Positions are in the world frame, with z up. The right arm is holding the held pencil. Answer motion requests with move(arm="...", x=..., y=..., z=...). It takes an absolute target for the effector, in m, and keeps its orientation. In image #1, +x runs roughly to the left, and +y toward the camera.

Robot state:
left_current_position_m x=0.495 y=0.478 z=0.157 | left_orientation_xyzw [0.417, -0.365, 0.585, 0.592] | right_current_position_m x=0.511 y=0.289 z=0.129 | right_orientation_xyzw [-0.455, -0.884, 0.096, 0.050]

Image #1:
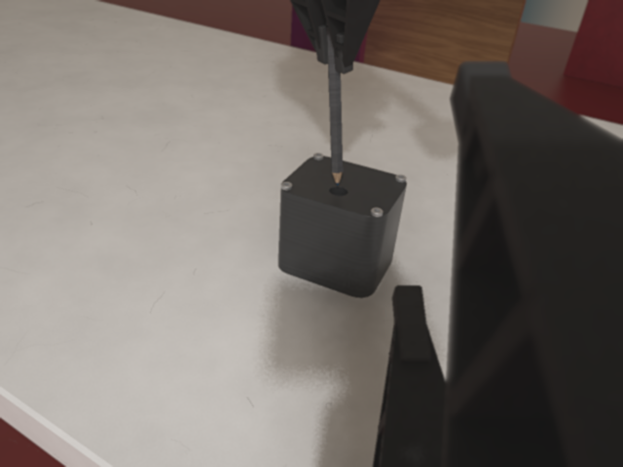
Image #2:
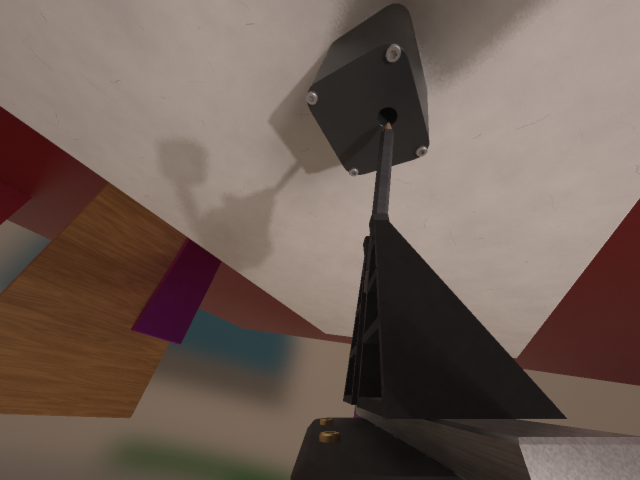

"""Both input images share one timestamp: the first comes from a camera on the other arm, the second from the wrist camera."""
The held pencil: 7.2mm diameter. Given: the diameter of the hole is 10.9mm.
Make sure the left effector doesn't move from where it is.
move(arm="left", x=0.495, y=0.478, z=0.157)

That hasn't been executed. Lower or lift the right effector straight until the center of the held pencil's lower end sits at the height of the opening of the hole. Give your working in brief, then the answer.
Now at x=0.511 y=0.289 z=0.129
Move by x=0.000 y=0.000 z=-0.004
x: 0.511 + 0.000 = 0.511
y: 0.289 + 0.000 = 0.289
z: 0.129 - 0.004 = 0.125
=> move(arm="right", x=0.511, y=0.289, z=0.125)
